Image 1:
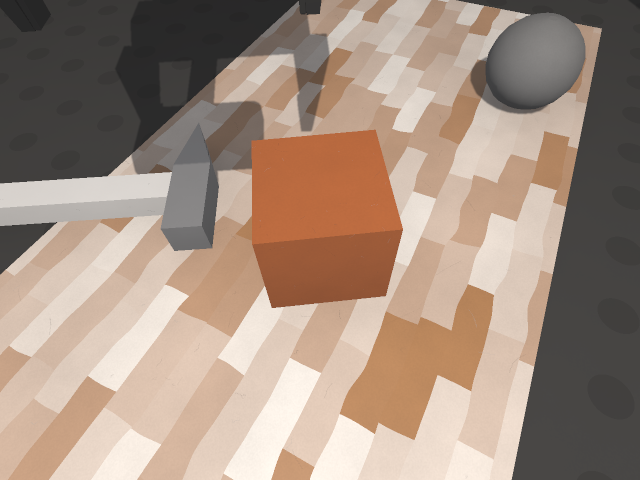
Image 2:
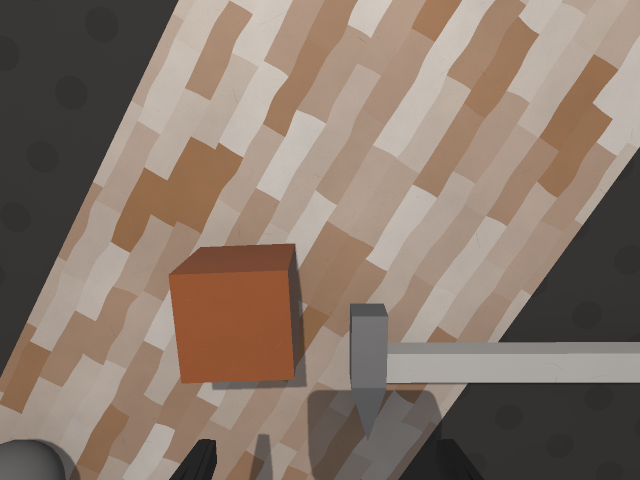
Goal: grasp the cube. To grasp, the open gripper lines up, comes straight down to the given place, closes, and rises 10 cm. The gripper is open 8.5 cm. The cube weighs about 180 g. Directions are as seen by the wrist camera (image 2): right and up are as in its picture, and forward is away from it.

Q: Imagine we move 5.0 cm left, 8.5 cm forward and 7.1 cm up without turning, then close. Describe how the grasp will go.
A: It's held firmly, and lifts cleanly.

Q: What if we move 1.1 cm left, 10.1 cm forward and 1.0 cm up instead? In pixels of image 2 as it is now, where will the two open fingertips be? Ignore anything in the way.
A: (236, 358) and (375, 357)

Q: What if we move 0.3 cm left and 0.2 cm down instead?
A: (208, 457) and (427, 457)
